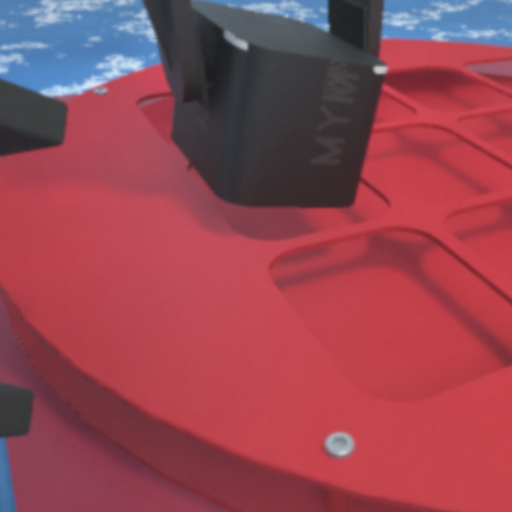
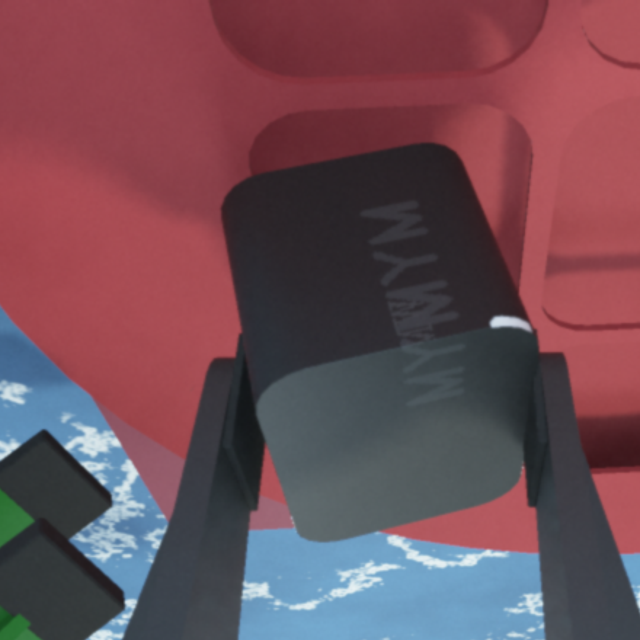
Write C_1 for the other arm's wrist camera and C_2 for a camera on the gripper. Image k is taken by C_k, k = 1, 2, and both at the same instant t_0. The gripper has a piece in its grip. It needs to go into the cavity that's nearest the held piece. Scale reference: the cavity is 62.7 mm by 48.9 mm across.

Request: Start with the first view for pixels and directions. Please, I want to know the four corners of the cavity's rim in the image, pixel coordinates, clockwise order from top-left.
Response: (178, 158), (313, 138), (405, 212), (246, 248)
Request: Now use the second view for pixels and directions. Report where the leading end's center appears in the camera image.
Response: (355, 272)
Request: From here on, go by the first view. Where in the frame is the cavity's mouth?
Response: (285, 184)
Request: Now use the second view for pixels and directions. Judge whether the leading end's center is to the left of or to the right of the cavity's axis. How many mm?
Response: 8.0 mm left
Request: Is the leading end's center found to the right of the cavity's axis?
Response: no
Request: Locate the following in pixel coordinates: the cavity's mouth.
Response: (397, 241)
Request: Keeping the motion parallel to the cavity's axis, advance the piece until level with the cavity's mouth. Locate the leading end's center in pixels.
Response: (355, 244)
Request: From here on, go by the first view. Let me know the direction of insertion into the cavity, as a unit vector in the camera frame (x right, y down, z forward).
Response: [-0.07, 0.82, 0.57]
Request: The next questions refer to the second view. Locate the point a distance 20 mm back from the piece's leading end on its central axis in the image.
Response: (379, 355)
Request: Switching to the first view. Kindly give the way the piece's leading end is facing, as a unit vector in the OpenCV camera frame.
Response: [-0.25, 0.85, 0.46]
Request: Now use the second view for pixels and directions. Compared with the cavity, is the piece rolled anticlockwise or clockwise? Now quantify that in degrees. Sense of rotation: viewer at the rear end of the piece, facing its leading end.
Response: 0°
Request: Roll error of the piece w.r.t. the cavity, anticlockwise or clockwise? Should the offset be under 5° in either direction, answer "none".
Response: none
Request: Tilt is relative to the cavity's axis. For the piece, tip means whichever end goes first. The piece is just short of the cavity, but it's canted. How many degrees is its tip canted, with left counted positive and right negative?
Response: +12°
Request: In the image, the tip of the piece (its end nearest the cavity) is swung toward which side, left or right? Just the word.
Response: left
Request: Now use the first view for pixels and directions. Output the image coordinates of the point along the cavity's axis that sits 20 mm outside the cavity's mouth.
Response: (283, 121)
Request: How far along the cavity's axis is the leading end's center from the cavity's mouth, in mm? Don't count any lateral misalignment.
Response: 7.0 mm
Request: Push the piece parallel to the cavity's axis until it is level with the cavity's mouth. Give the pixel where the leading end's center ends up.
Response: (262, 189)
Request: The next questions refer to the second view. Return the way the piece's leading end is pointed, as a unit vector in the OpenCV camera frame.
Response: [-0.26, -0.79, 0.56]
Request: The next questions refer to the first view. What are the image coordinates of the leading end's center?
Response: (260, 167)
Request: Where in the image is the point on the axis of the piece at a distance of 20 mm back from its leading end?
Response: (271, 101)
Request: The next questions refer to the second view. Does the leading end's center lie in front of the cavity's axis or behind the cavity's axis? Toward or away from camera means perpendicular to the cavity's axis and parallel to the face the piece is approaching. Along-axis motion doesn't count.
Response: behind
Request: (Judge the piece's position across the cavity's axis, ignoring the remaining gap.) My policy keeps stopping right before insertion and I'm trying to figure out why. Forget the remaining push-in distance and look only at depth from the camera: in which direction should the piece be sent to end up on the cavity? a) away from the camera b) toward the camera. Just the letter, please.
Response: b
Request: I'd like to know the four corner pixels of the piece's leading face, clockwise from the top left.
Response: (210, 182), (465, 133), (461, 337), (269, 380)
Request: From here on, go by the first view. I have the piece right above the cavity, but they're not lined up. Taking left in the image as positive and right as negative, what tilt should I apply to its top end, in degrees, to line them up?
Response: 11°
